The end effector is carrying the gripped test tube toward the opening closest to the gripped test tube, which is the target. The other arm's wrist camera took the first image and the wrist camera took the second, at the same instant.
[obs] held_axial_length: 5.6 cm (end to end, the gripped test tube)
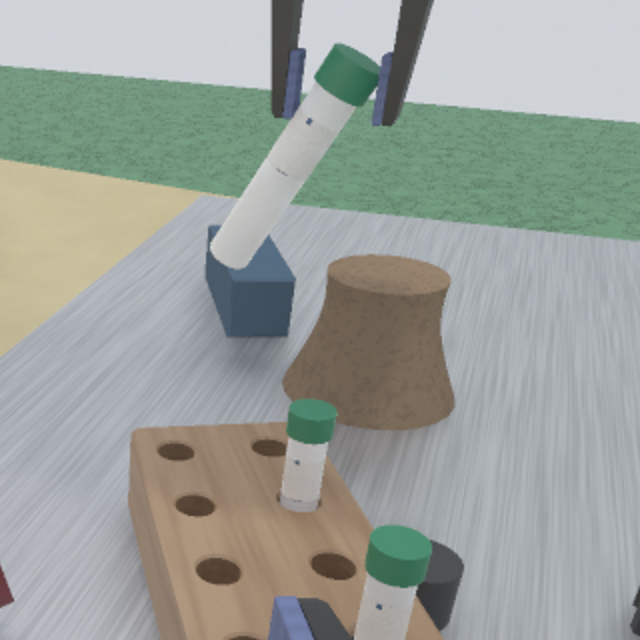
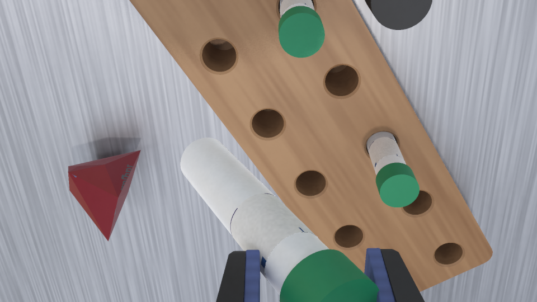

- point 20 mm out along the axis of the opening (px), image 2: (214, 77)
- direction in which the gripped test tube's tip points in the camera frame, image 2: [-0.47, -0.41, 0.78]
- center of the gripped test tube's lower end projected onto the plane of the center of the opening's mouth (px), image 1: (204, 500)
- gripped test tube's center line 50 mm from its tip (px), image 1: (342, 85)
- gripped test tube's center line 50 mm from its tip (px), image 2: (320, 290)
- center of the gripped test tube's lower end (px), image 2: (202, 158)
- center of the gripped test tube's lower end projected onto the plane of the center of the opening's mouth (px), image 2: (223, 47)
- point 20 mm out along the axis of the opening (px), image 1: (200, 447)

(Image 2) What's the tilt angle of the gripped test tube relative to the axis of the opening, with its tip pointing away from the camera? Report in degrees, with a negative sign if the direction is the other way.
+8

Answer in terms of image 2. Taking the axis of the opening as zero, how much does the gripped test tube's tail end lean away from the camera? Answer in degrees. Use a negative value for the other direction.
-8
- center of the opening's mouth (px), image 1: (195, 503)

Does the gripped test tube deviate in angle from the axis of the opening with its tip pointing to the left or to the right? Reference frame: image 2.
left

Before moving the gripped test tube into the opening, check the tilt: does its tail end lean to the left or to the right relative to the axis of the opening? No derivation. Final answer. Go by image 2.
right
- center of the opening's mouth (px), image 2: (219, 56)
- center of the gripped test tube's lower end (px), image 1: (227, 256)

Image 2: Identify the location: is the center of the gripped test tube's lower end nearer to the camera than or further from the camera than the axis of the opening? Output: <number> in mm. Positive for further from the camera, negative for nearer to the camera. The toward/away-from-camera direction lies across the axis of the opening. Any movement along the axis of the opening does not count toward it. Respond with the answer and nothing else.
-3

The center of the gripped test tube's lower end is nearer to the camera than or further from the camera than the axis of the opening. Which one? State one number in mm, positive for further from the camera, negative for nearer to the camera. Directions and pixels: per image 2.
-3

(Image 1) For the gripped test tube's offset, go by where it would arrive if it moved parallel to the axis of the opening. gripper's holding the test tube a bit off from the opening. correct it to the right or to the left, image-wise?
to the left

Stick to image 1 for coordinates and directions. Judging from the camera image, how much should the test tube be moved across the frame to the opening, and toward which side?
3 mm toward the left
